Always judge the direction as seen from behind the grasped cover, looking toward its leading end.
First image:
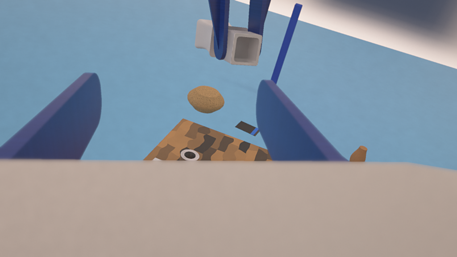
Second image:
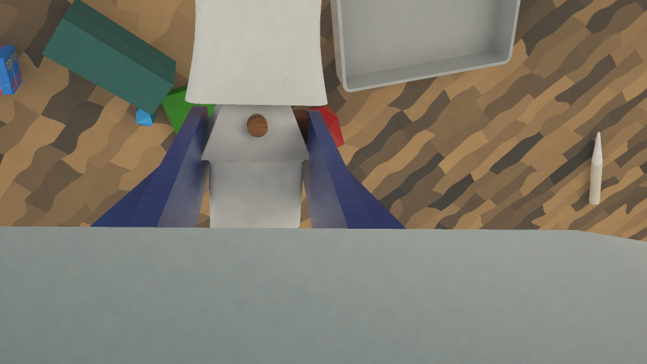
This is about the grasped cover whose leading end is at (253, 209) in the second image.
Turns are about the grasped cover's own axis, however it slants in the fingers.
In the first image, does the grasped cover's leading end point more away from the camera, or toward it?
Toward
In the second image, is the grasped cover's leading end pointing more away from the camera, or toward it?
Away
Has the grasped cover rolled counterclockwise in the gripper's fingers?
Yes
